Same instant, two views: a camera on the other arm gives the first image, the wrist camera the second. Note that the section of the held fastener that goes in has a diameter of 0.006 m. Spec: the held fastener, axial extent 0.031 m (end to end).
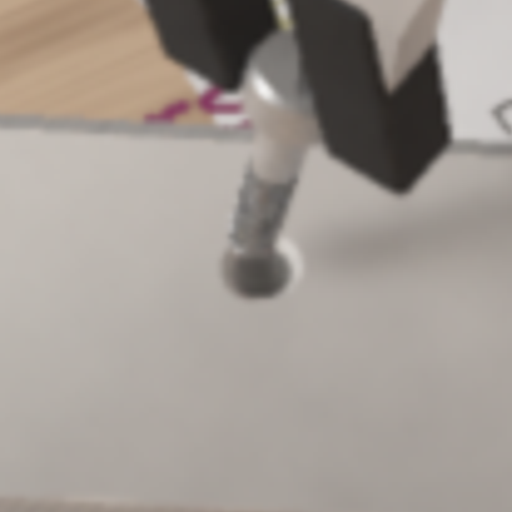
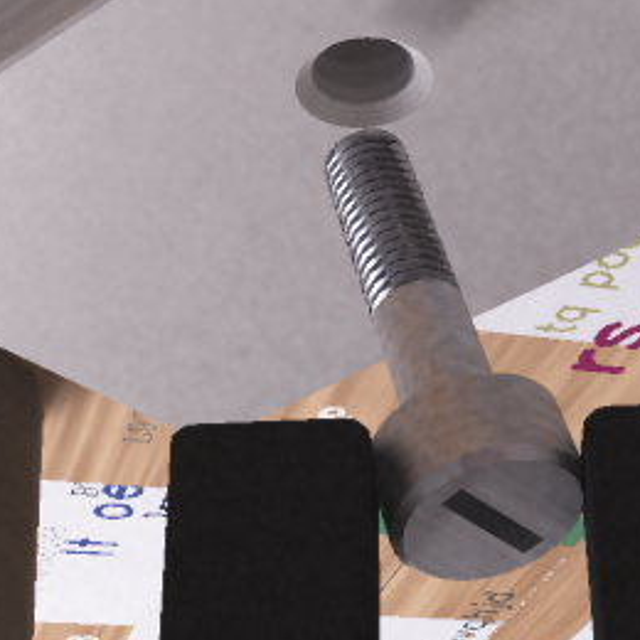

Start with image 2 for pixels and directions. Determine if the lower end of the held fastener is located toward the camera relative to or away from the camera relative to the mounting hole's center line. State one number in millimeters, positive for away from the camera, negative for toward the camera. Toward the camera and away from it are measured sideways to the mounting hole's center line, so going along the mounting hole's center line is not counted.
0
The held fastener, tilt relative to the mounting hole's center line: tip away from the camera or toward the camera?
Away
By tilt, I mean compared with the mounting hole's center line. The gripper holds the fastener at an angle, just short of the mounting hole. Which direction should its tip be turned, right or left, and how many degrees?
Right, 10 degrees
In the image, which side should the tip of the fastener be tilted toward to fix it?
Right
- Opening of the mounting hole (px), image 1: [261, 267]
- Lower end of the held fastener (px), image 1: [252, 237]
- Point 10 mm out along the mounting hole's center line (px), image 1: [254, 222]
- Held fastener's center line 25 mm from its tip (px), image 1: [294, 105]
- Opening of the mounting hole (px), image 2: [364, 84]
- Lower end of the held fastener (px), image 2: [364, 160]
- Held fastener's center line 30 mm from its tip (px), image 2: [487, 505]
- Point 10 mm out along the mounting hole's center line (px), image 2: [375, 198]
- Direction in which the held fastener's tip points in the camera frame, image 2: [-0.25, -0.65, 0.72]
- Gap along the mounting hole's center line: 7 mm
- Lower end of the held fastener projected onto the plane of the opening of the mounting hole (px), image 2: [357, 86]
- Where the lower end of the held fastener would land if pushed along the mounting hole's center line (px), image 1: [257, 266]
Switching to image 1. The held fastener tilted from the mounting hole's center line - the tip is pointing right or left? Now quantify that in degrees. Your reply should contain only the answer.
Left, 15°
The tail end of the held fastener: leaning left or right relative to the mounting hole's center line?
Right
